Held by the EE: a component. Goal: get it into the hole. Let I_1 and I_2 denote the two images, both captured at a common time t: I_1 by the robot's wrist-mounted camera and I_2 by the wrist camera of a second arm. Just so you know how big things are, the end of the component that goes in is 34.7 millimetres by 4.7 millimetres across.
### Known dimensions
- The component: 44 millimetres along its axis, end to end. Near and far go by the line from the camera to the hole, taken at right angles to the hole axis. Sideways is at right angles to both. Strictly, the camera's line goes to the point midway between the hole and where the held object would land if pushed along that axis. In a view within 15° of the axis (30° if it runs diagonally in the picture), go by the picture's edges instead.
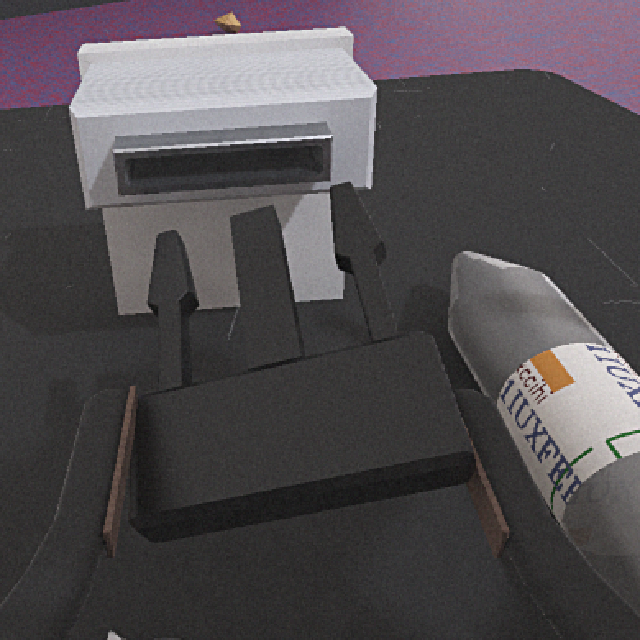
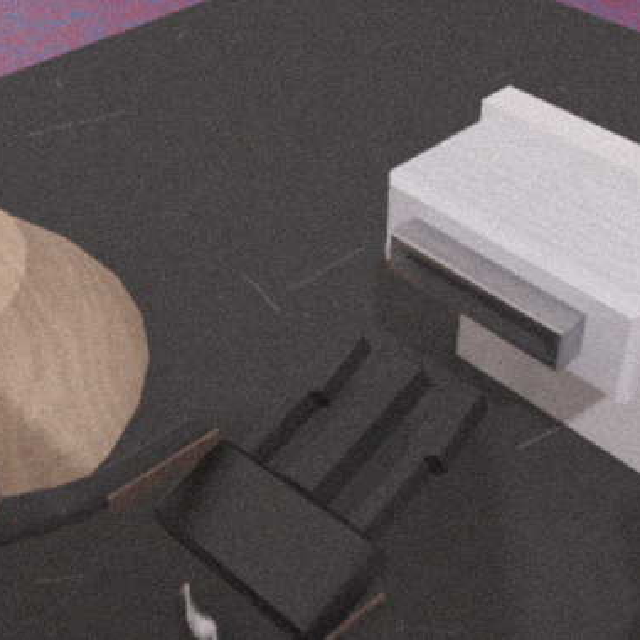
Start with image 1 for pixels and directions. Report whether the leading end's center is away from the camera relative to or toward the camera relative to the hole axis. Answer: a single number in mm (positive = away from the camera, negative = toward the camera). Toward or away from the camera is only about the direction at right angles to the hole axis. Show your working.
Image 1: leading end at [254, 218], hole at [224, 166]
Image 2: leading end at [415, 366], hole at [469, 299]
Let g be the gap along the axis, d the offset away from image 1's camera, and s the offset to the right in image 1
s ≈ 3.6 mm
In image 1 it looks 8.5 mm out along the axis: 0.4 g + 0.92 d - 0.04 s = 8.5
In image 2 it looks 13.5 mm out along the axis: 0.78 g + 0.47 d - 0.41 s = 13.5
Solving: g = 18.3 mm, d = 1.4 mm
Answer: 1.4

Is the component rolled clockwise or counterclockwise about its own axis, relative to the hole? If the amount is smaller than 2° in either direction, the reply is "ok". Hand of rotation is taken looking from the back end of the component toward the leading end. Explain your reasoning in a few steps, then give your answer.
Across its leading end, its midline runs from [160, 243] to [353, 191]
Matched to the hole, that would run from [154, 226] to [354, 209]
So it's rolled about 16° counterclockwise
Answer: counterclockwise

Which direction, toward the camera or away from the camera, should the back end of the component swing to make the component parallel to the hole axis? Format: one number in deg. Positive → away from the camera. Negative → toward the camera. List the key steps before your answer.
If it were straight, the component would be seen about 29° from end-on
It's seen about 48° from end-on
Its back end leans 48 - 29 = 19° away from the camera, so its leading end points toward the camera
Answer: -19

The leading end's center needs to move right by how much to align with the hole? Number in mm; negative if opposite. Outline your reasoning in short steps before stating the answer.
Leading end at [254, 218], hole at [224, 166]
Gap along the axis ≈ 18.2 mm
Pushed straight in, it lands at [245, 170]
Its miss has a component of 20.1 px right
Scale that way ≈ 5.57 px/mm
Offset = 20.1 / 5.57 = 3.6 mm
Answer: -3.6

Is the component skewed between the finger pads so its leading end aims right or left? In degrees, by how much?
5° left

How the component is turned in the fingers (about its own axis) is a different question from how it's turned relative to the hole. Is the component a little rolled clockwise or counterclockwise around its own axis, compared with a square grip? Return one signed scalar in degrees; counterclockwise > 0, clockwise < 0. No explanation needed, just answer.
17
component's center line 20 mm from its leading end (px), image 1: [271, 326]
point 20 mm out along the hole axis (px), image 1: [231, 219]
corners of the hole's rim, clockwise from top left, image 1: [122, 158], [323, 145], [323, 174], [126, 188]
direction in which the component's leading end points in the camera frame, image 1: [-0.08, -0.73, 0.68]
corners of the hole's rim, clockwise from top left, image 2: [395, 242], [553, 337], [549, 362], [394, 266]
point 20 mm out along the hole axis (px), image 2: [391, 355]
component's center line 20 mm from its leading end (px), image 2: [333, 458]
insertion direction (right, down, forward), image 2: [0.67, -0.39, 0.64]
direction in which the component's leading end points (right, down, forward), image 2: [0.64, -0.64, 0.43]
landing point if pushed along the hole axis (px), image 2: [485, 314]
